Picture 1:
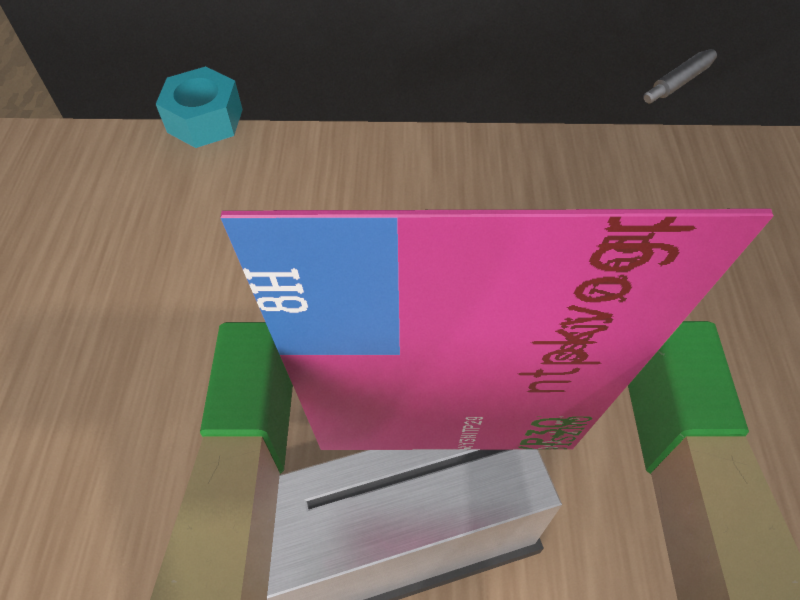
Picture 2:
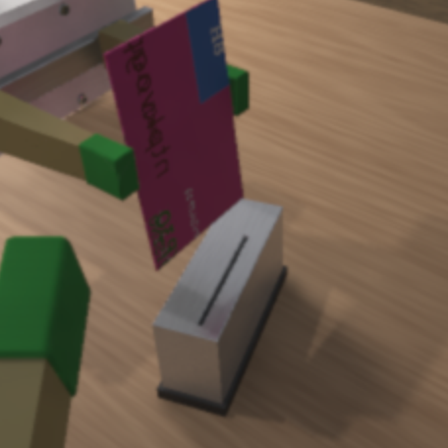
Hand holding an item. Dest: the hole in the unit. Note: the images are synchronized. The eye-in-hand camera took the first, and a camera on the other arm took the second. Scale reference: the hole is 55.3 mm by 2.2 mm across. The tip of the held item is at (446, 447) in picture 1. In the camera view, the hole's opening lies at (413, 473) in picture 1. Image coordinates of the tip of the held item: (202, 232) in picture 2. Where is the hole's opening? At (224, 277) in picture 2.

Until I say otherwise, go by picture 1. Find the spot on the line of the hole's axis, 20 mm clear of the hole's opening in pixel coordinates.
(414, 444)
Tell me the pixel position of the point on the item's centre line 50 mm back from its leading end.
(465, 356)
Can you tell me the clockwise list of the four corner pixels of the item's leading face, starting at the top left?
(327, 445), (565, 445), (565, 449), (327, 450)
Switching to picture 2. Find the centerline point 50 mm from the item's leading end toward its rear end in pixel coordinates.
(182, 120)
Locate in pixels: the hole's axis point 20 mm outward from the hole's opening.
(222, 242)
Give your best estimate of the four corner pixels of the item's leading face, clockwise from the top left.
(158, 269), (240, 198), (242, 199), (160, 269)
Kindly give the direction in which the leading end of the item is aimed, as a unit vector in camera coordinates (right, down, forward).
[0.10, 0.80, 0.59]
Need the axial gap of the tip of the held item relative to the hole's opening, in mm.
28.3 mm
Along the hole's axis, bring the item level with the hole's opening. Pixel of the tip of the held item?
(207, 282)
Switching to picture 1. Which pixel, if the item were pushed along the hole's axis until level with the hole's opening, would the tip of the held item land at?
(440, 488)
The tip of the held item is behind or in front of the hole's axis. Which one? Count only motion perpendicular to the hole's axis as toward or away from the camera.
In front
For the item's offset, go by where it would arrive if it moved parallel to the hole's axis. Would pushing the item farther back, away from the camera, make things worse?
No
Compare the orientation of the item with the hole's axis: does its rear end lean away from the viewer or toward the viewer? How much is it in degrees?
Toward, 5.6°
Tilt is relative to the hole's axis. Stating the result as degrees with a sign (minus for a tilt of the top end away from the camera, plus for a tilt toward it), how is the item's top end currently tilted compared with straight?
+5.6°
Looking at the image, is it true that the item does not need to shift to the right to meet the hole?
Yes
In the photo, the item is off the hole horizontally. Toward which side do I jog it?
The left side
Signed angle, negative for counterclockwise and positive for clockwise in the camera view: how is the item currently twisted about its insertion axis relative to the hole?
16.9°
